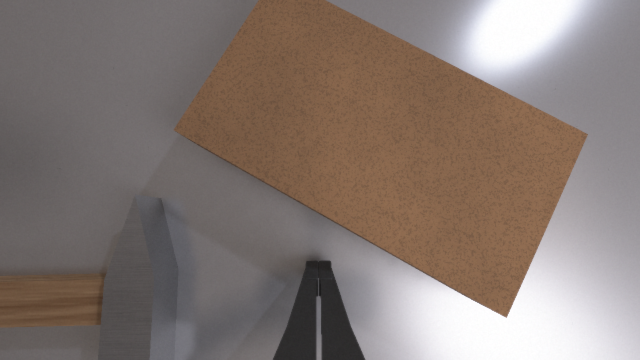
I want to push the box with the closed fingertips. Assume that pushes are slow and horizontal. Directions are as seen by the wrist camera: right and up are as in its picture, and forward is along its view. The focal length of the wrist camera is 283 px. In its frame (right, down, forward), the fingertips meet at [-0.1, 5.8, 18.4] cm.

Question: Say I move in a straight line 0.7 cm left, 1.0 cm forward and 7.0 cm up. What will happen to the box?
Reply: It slides, and turns clockwise by about 20° (seen from above).

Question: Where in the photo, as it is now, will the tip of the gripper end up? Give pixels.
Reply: [309, 161]

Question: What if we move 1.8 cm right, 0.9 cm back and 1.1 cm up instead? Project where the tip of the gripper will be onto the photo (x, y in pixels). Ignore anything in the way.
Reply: [348, 256]
